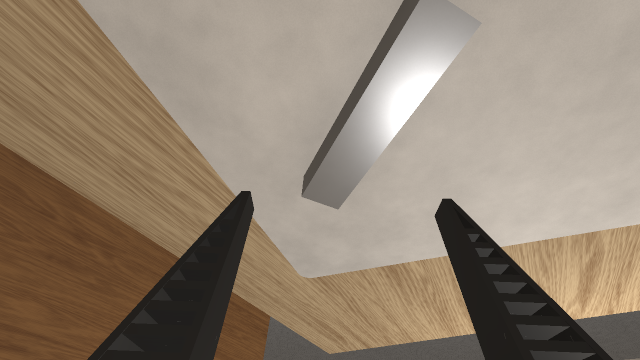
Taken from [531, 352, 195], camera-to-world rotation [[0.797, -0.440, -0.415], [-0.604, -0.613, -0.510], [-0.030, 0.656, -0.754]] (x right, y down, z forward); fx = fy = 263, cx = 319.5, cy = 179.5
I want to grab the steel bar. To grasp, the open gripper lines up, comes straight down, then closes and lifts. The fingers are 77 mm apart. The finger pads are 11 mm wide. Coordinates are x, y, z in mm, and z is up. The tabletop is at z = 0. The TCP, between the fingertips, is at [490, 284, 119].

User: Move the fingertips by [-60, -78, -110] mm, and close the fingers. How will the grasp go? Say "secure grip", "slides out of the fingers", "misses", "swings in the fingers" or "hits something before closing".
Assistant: slides out of the fingers

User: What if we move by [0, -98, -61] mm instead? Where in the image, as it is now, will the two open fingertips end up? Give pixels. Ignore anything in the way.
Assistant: [362, 217] and [461, 220]

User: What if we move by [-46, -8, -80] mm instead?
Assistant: [241, 154] and [346, 158]
